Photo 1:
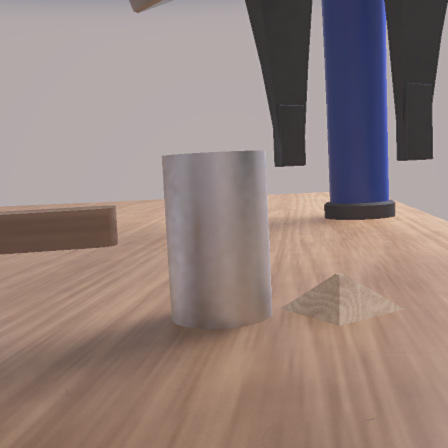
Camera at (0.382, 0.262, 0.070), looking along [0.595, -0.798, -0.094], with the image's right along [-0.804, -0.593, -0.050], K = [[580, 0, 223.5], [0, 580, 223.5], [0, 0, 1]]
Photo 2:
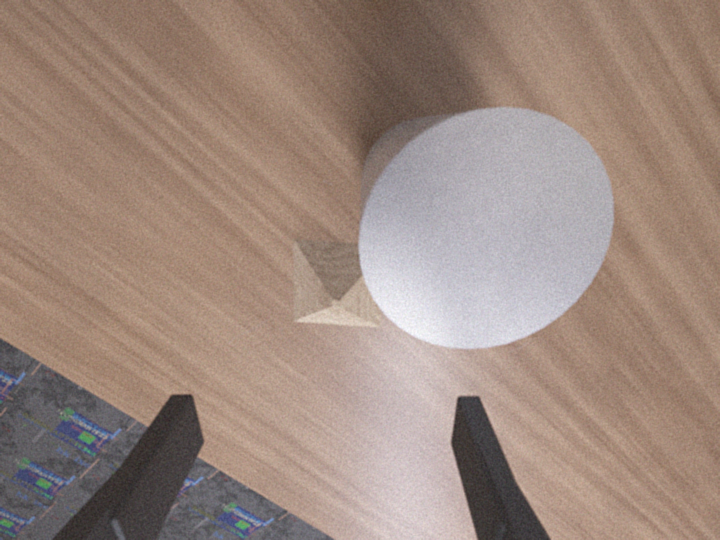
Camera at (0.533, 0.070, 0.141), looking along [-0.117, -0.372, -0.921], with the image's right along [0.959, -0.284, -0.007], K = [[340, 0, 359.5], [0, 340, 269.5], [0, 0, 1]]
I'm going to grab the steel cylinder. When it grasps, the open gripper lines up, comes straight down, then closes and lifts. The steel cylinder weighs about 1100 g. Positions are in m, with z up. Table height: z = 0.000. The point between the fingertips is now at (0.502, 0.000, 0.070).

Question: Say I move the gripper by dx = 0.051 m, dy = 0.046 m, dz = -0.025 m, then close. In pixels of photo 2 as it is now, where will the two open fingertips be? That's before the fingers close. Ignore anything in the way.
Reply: (328, 193) and (582, 193)

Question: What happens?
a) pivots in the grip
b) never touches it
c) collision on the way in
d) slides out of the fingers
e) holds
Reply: e

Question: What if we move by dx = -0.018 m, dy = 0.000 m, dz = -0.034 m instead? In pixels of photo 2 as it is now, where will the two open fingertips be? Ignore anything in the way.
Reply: (196, 357) and (383, 358)

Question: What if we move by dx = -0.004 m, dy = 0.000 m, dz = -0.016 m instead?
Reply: (209, 382) and (427, 383)

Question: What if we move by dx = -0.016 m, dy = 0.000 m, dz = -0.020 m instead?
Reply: (184, 380) and (393, 381)

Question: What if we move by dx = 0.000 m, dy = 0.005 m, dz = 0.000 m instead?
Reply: (191, 405) and (449, 407)

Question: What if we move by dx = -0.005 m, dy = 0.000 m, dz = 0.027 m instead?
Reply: (122, 525) and (462, 527)

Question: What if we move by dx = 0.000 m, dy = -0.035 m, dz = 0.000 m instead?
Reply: (249, 496) and (472, 498)

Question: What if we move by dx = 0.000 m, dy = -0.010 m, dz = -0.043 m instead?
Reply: (257, 353) and (431, 354)

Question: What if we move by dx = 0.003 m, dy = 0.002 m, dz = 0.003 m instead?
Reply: (202, 420) and (466, 421)
